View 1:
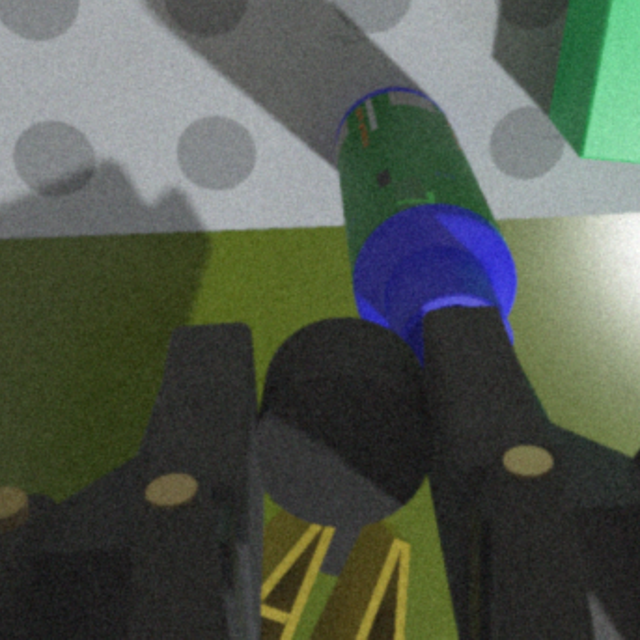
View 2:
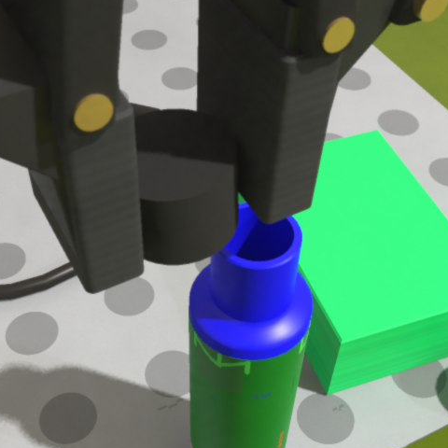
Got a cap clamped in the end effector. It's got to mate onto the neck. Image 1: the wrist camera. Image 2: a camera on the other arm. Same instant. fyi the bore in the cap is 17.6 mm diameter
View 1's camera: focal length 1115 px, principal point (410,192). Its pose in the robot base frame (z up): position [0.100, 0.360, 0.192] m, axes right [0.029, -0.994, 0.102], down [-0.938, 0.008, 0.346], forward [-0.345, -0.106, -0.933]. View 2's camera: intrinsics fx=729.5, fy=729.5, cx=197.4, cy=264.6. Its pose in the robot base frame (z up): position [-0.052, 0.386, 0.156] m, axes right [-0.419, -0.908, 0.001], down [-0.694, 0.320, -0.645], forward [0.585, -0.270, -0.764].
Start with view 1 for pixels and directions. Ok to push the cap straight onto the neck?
No. Swing the cap's tail end 4° right, pivoting on its leading end. Move the cap 15.2 mm right and 3.3 mm away from the camera. Then slide it straight on.
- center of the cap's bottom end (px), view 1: (345,388)
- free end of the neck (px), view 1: (454,349)
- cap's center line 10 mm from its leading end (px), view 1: (343,430)
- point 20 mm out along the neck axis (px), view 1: (476,427)
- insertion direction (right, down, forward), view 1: [-0.10, -0.35, 0.93]
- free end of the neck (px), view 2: (256,233)
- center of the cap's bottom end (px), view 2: (177,218)
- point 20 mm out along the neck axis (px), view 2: (264,149)
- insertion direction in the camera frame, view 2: [0.00, 0.64, 0.76]
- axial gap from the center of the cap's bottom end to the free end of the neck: 10.3 mm
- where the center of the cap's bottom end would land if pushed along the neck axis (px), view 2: (178,258)
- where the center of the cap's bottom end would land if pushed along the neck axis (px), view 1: (341,349)
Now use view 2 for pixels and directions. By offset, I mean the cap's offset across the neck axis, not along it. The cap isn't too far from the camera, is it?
No, it isn't.
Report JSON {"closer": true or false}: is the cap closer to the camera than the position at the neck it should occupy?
{"closer": true}
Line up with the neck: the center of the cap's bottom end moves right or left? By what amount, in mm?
right, 14.0 mm
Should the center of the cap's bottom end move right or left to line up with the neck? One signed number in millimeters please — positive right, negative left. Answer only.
+14.0
